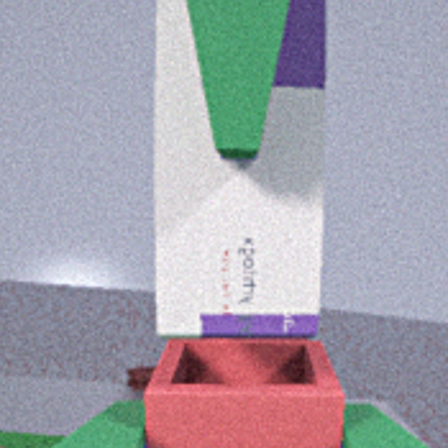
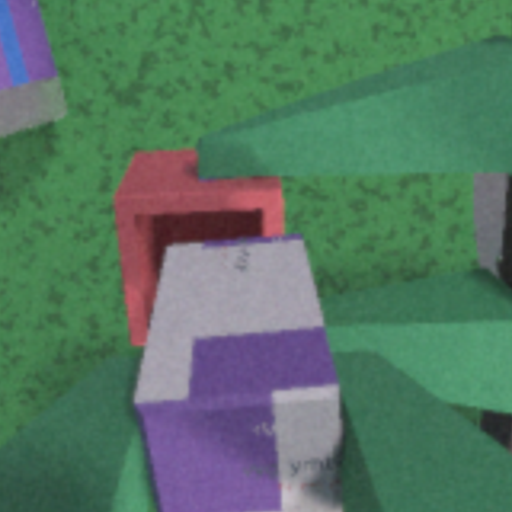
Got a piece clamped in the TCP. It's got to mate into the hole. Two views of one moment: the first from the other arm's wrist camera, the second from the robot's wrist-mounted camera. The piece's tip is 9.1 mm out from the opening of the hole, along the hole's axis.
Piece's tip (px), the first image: (235, 321)
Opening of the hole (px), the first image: (245, 361)
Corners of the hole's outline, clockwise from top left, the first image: (185, 342), (305, 344), (319, 385), (170, 383)
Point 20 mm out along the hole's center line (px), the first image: (246, 249)
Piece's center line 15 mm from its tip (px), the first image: (236, 229)
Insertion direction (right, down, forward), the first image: [-0.01, 0.95, 0.32]
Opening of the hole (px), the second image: (202, 271)
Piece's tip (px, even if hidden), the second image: (240, 297)
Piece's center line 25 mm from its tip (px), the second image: (242, 368)
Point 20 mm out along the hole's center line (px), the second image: (198, 318)
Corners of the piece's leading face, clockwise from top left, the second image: (174, 248), (295, 237), (302, 344), (189, 354)
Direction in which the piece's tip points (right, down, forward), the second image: [0.00, -0.44, 0.90]
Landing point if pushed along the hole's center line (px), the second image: (240, 277)
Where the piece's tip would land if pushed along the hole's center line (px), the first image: (234, 374)
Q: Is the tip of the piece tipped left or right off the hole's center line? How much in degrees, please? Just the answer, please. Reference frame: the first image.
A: 0.1 deg left
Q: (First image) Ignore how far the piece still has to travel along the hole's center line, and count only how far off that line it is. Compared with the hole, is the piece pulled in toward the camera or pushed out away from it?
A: Pulled in
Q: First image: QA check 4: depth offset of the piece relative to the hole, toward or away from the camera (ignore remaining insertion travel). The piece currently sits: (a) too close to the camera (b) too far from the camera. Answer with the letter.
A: a
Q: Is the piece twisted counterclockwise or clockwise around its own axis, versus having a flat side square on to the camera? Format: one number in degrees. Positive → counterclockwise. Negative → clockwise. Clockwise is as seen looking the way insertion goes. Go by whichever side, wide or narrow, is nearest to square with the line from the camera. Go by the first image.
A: 1.9
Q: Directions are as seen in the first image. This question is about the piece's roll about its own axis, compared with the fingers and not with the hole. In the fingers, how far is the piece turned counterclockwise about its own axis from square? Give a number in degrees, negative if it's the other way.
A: 4.2
